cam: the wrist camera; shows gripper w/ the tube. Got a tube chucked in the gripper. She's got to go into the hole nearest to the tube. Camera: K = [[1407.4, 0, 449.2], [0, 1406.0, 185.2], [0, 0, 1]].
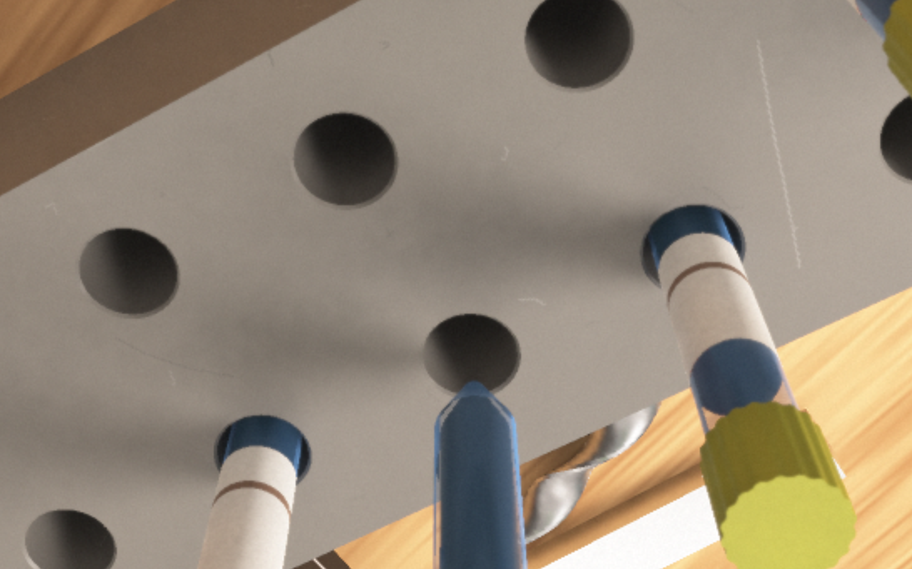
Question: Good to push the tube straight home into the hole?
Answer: Yes. It's lined up and straight, so guide it straight in.
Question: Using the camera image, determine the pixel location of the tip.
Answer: (473, 389)
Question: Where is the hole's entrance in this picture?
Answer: (470, 356)
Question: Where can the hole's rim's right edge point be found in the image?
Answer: (517, 355)
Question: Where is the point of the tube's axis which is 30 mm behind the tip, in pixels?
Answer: (478, 540)
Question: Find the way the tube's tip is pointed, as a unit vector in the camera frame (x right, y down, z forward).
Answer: [0.00, -0.42, 0.91]
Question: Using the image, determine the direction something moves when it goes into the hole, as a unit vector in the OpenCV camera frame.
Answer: [0.00, -0.42, 0.91]
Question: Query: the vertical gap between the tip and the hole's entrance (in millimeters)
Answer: 6.8 mm
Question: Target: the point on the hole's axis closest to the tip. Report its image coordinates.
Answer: (470, 384)
